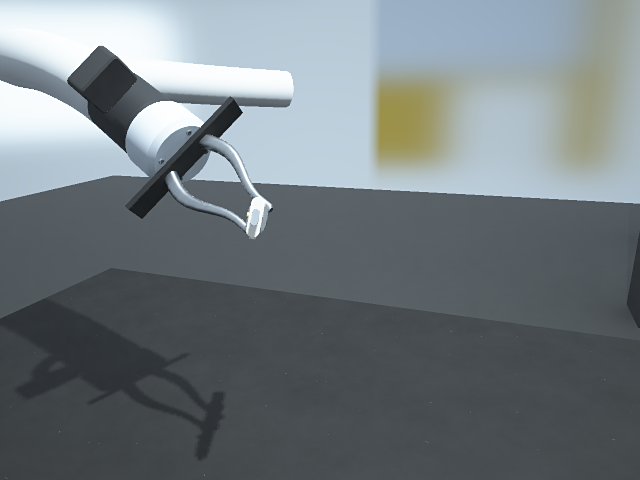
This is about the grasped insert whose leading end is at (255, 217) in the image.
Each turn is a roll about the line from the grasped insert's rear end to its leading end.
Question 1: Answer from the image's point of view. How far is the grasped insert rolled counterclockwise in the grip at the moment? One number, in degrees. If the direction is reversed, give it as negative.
31

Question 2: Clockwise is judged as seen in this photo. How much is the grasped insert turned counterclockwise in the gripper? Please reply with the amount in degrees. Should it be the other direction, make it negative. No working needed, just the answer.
31

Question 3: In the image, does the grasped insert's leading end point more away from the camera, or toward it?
toward

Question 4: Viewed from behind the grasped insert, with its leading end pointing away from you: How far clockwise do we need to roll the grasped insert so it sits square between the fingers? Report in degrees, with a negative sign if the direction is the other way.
-31
